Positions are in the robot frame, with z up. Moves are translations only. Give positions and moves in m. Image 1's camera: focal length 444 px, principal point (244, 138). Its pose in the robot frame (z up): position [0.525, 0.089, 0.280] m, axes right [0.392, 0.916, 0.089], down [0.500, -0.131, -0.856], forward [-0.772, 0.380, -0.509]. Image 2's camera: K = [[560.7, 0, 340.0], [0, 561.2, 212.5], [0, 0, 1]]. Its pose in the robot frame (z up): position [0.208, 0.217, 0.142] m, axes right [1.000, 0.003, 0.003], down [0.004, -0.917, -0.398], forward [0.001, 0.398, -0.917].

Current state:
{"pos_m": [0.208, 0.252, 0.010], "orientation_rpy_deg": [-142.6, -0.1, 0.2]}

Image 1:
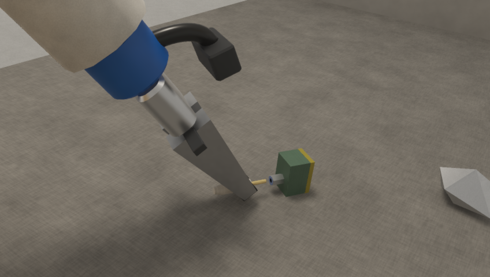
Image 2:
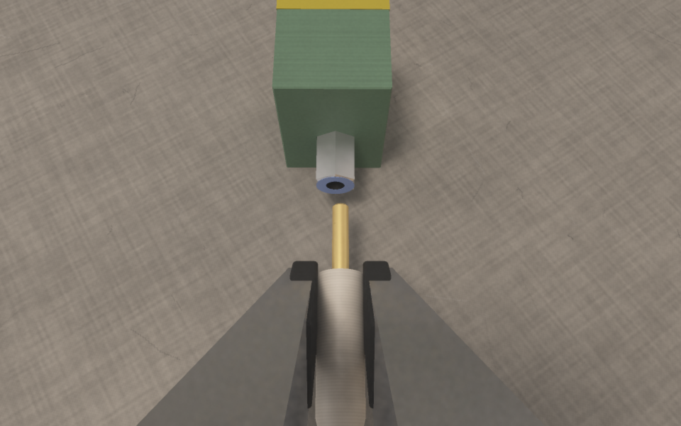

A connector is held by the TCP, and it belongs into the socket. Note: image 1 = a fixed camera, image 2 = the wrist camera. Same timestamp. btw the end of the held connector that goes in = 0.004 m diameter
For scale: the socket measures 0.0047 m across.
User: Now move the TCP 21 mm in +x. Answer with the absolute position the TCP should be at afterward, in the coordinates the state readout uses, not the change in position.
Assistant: [0.229, 0.252, 0.010]
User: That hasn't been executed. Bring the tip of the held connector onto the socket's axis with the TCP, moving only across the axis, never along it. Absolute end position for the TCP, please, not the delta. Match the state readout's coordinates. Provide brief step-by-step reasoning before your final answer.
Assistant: Now at [0.208, 0.252, 0.010]
Move by [-0.001, 0.000, -0.002]
x: 0.208 - 0.001 = 0.207
y: 0.252 + 0.000 = 0.252
z: 0.010 - 0.002 = 0.008
Final answer: [0.207, 0.252, 0.008]
